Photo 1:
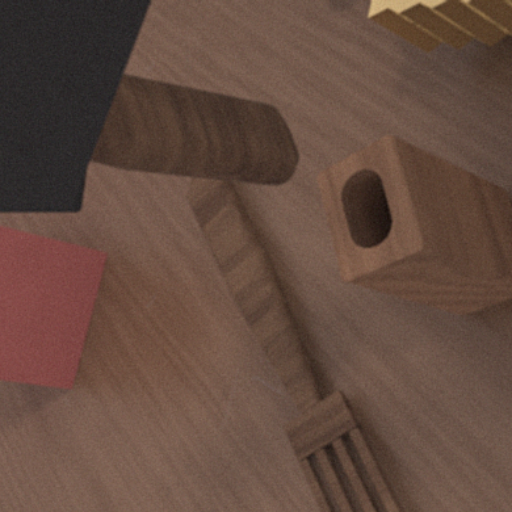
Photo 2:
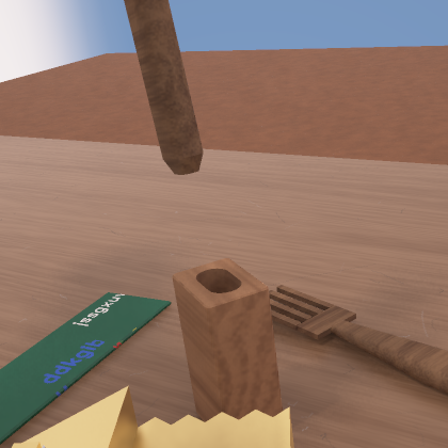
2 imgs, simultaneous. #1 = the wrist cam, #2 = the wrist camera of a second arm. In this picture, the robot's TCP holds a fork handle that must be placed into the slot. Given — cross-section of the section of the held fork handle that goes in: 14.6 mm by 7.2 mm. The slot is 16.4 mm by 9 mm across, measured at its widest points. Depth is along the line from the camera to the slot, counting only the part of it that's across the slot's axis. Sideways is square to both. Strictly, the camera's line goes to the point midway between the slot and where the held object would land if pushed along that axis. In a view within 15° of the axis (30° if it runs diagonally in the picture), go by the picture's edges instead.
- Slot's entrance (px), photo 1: [366, 208]
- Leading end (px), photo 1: [283, 146]
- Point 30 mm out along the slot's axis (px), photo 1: [267, 171]
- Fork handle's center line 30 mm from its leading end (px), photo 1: [169, 128]
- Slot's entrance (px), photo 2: [218, 280]
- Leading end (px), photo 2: [186, 172]
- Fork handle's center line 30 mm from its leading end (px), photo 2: [155, 42]
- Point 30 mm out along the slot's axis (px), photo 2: [201, 169]
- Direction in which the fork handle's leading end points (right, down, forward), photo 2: [0.21, 0.94, 0.27]
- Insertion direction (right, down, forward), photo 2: [0.11, 0.89, 0.43]
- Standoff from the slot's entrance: 30.8 mm
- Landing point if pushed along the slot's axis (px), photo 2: [205, 288]
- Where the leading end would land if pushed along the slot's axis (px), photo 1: [385, 188]
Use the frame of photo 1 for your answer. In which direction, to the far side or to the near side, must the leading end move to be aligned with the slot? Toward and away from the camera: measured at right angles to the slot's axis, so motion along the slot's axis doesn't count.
Far side
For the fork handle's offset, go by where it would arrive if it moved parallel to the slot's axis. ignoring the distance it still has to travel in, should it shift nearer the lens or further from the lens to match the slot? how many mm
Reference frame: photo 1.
further from the lens, 1.8 mm
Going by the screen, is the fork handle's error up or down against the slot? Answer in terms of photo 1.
The error is up on the screen.
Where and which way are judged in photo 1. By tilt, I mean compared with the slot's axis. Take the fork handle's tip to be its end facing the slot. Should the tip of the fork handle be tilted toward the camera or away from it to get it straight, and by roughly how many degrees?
Toward the camera, 9°
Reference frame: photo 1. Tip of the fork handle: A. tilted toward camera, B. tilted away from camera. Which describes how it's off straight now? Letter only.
B
